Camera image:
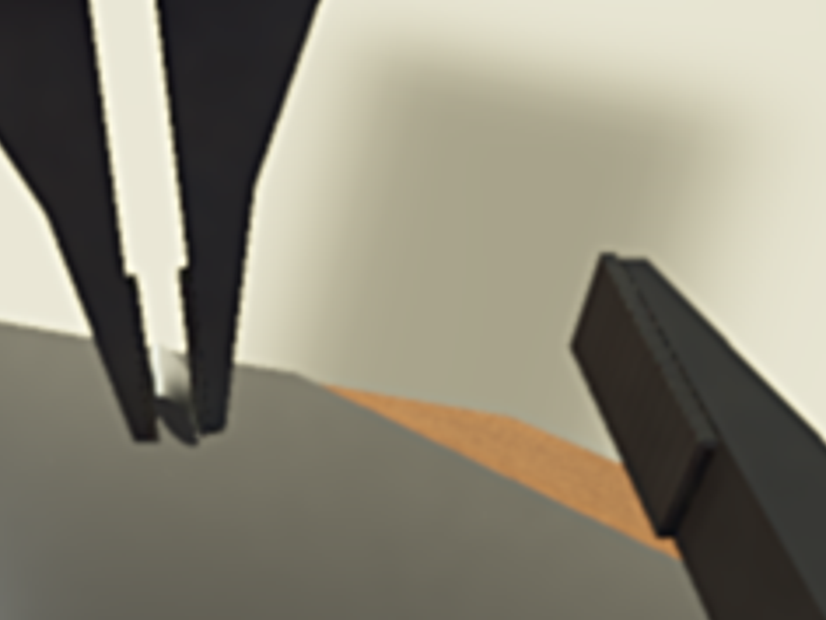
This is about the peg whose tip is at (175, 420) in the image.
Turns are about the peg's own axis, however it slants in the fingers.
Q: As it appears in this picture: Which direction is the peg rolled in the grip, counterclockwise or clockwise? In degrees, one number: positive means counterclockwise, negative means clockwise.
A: 31

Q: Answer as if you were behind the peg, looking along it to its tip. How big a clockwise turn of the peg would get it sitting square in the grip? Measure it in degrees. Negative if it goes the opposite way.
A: -31
